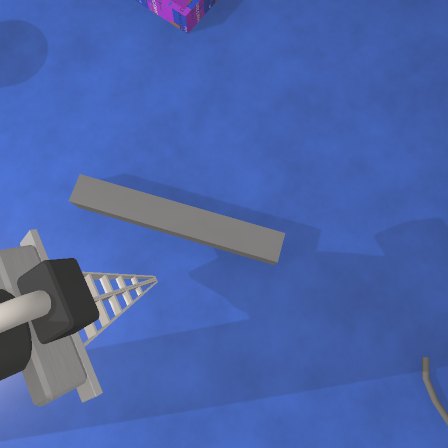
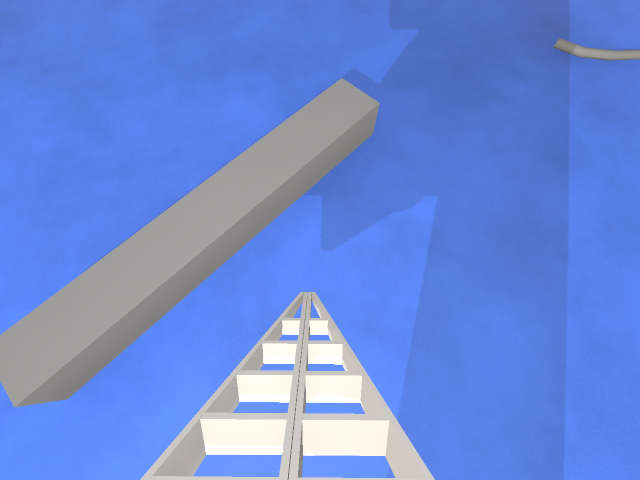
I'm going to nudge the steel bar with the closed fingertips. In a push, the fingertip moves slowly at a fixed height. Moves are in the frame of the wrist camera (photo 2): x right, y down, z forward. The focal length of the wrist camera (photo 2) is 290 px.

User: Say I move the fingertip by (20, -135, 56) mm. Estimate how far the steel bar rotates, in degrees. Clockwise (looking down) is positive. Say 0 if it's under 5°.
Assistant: -13

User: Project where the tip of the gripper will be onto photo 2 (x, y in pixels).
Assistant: (342, 74)

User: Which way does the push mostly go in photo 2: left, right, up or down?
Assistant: up

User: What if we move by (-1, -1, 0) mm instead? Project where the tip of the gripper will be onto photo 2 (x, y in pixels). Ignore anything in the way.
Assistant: (305, 292)

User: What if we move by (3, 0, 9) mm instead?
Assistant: (314, 292)
